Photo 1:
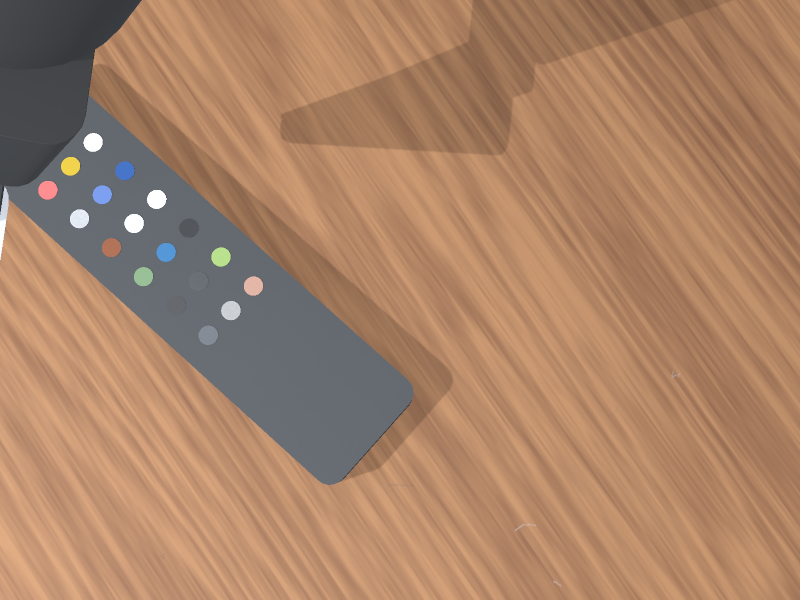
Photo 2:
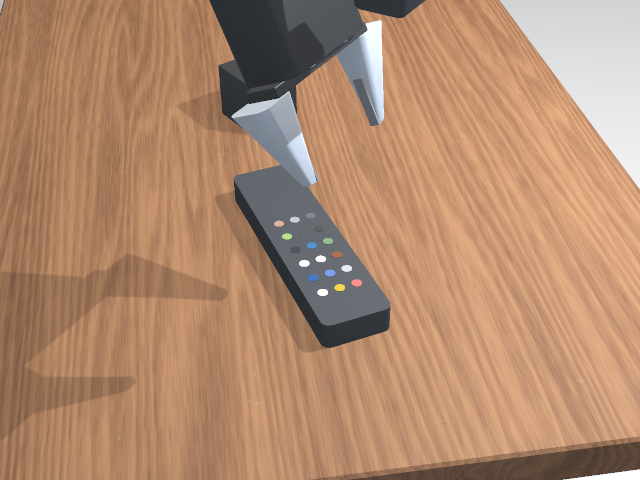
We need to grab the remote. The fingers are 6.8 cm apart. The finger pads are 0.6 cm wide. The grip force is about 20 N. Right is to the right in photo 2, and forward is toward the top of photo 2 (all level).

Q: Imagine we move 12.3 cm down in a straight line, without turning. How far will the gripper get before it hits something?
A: About 10.6 cm
